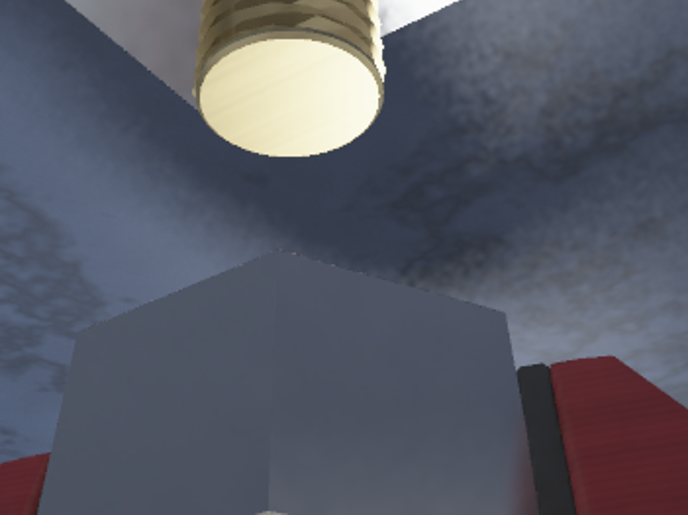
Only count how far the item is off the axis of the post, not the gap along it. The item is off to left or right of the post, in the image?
Right
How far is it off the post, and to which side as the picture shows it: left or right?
0.9 mm to the right
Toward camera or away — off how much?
2.9 mm away from the camera.
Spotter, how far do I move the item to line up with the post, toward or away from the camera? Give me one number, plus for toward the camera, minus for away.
+2.9 mm
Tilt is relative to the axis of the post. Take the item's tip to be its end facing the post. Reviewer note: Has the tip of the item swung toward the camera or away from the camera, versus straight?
The tip has swung 3° away from the camera.
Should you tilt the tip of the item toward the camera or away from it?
toward
